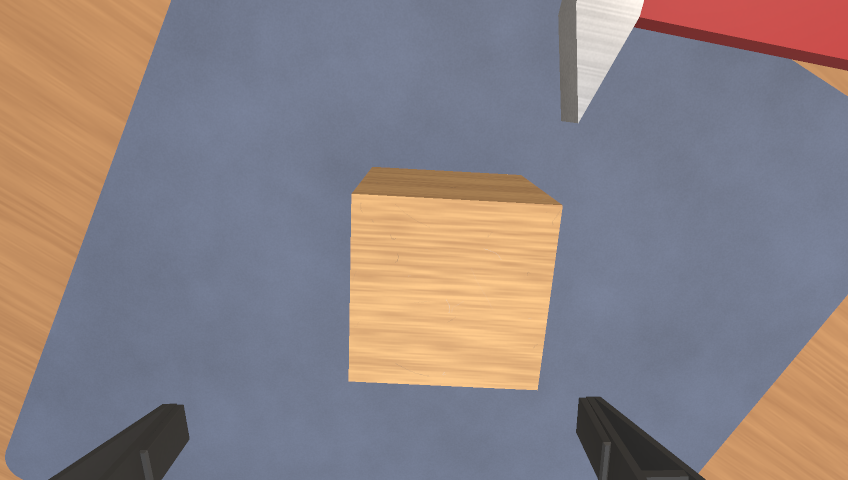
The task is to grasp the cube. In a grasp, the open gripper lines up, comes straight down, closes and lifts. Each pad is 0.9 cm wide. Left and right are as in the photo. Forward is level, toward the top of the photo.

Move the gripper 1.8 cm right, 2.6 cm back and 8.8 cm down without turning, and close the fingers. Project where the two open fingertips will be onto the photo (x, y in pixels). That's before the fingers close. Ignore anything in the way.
(339, 340) and (548, 336)

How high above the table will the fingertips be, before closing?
1.3 cm

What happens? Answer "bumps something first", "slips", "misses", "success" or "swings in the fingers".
slips

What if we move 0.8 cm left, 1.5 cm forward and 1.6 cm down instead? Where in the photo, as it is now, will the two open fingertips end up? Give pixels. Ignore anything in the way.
(176, 327) and (529, 321)

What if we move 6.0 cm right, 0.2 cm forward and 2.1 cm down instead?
(451, 362) and (779, 356)

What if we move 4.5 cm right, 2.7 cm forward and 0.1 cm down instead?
(388, 304) and (799, 297)

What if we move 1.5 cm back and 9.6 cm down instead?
(297, 307) and (502, 303)
